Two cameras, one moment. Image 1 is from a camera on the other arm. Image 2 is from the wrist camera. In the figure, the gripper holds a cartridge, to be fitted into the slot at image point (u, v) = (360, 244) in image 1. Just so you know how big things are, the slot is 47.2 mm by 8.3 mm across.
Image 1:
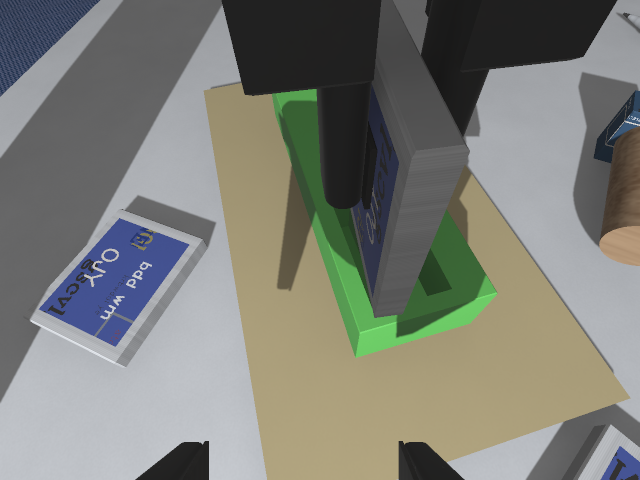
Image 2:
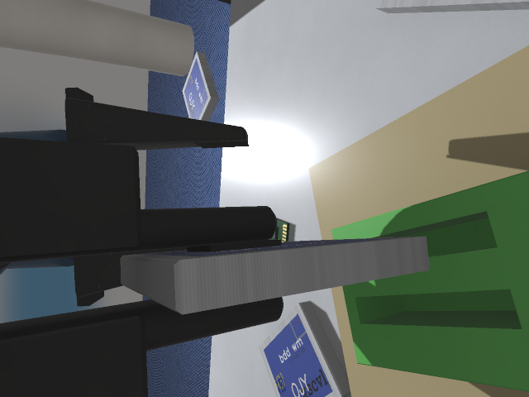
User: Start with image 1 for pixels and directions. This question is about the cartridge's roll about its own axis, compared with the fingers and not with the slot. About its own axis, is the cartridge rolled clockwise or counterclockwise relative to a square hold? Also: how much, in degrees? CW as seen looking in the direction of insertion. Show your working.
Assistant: Across its leading end, its midline runs from [360, 244] to [380, 241]
Square in the fingers, that would run from [360, 244] to [380, 241]
So it's rolled about 0°
Answer: 0 degrees
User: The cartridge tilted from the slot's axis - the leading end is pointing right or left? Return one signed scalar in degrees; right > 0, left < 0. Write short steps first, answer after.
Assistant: Leading end at [370, 242]
50 mm back along its center line: [390, 92]
If it were straight, that would be at [393, 91]
The difference has a component of 2.2 px left
At about 5.71 px/mm, that's 2.2 / 5.71 = 0.4 mm
Its tail end leans asin(0.4 / 50) = 0° that way
Answer: 0
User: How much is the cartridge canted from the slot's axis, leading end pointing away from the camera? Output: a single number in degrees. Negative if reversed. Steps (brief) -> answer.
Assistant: If it were straight, the cartridge would be seen about 33° from end-on
It's seen about 33° from end-on
Its tail end leans 33 - 33 = 0°
Answer: 0
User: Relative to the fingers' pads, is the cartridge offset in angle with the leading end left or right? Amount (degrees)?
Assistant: right, 1 degree
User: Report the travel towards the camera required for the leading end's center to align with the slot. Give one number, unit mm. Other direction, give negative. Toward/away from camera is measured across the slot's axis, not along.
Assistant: -6.8
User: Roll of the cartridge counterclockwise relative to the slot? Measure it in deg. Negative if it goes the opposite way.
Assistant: -8
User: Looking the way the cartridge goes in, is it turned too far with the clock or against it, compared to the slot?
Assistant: With it
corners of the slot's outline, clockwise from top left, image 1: [328, 196], [350, 190], [399, 304], [373, 311]
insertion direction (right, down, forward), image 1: [0.04, 0.54, 0.84]
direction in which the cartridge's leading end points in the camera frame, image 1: [0.05, 0.54, 0.84]
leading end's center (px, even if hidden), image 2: [353, 252]
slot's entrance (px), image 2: [404, 245]
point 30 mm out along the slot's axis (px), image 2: [323, 255]
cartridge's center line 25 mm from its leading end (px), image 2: [279, 260]
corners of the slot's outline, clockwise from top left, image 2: [344, 244], [486, 210], [497, 247], [349, 269]
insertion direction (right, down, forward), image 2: [0.85, -0.01, 0.52]
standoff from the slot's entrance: 12.5 mm
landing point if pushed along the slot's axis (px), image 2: [383, 248]
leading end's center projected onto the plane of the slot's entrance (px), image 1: [367, 263]
